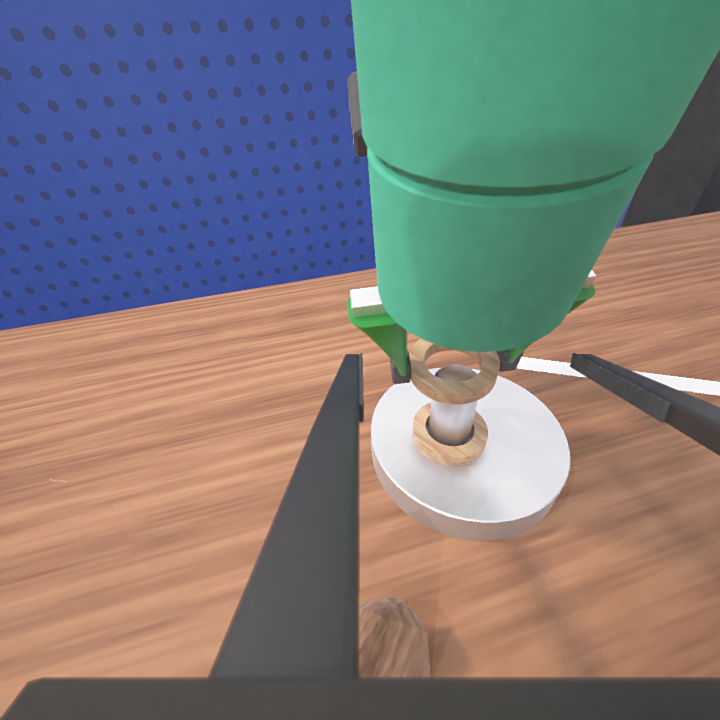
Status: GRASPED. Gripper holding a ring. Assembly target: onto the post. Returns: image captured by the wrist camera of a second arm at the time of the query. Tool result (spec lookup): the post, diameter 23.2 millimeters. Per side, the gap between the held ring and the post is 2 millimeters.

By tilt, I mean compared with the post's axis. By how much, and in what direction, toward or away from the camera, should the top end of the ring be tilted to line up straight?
8.0° away from the camera
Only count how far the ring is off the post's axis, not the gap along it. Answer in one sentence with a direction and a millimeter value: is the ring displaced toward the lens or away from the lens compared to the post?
It is displaced 1.5 mm toward the lens.
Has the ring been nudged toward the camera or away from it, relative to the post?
Toward it
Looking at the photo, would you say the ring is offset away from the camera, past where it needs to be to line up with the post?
No
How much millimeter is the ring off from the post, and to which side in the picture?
3.5 mm to the left
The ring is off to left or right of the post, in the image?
Left
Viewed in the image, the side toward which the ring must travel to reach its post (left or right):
Right
